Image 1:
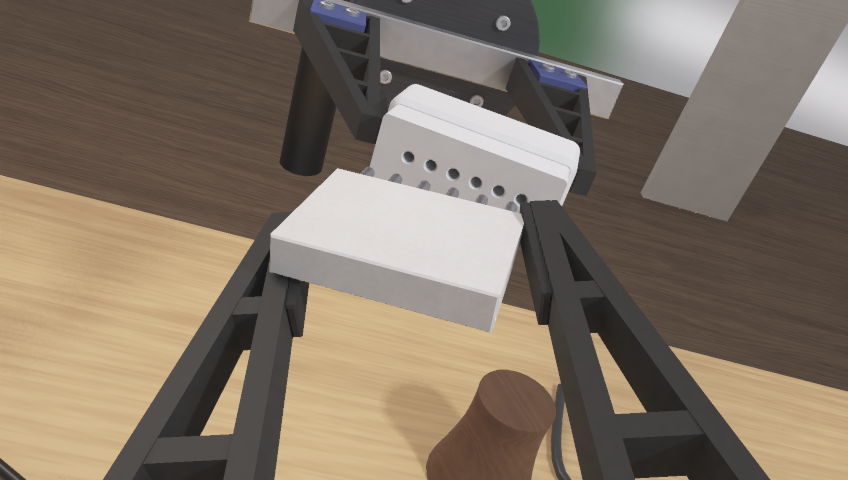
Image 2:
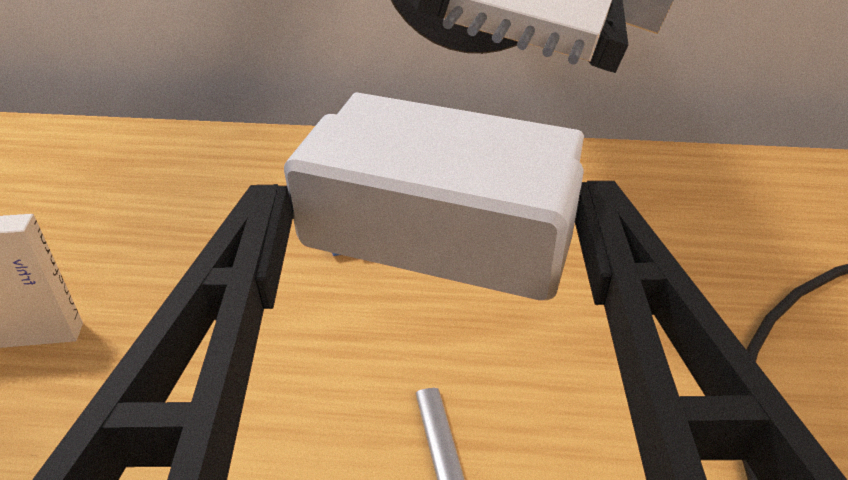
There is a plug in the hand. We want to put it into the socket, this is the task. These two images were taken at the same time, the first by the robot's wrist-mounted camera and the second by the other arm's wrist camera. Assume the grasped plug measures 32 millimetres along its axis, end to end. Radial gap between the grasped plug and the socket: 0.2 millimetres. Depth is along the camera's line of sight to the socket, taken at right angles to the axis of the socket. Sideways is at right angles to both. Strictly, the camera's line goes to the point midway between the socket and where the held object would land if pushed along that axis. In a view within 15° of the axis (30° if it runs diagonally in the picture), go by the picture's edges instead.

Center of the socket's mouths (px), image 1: (464, 178)
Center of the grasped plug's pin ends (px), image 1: (439, 189)
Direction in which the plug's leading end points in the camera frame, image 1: [0.25, -0.45, 0.85]
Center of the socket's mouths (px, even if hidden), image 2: (462, 147)
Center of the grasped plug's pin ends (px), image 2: (509, 41)
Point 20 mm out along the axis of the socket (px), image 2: (491, 90)
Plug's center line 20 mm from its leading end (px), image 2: (531, 5)
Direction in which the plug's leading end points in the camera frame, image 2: [-0.32, 0.60, -0.73]
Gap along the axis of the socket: 26.7 mm
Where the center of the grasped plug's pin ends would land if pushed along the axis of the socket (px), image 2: (471, 112)
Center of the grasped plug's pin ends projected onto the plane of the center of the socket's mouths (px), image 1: (468, 145)

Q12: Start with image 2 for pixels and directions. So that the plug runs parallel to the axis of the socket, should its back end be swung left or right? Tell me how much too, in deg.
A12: Left, 1.4 deg

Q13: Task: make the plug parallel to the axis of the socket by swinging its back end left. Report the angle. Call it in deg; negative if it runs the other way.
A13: 1.4

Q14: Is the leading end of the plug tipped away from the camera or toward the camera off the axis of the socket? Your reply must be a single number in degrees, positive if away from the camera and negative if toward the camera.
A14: -3.0

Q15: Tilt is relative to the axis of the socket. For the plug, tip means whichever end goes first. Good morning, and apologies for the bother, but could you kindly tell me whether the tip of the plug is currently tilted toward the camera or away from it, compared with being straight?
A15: Toward

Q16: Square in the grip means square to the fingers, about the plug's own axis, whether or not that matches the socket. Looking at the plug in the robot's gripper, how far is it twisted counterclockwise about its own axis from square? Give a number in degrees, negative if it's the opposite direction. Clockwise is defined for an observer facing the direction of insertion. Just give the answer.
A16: -10.2

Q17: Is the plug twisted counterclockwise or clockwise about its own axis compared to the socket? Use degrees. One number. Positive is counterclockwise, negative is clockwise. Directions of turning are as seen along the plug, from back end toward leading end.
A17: 7.8

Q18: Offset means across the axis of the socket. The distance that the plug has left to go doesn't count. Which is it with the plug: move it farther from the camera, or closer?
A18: Move it farther from the camera, 7.3 mm.

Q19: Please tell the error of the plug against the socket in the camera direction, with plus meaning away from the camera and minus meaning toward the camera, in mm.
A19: -7.3 mm

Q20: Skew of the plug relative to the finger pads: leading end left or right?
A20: Left

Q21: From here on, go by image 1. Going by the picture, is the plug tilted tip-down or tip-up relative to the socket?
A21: tip-up

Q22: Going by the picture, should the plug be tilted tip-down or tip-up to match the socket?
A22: tip-down

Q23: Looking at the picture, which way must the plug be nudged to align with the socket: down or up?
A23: Down

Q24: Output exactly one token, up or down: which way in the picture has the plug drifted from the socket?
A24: up
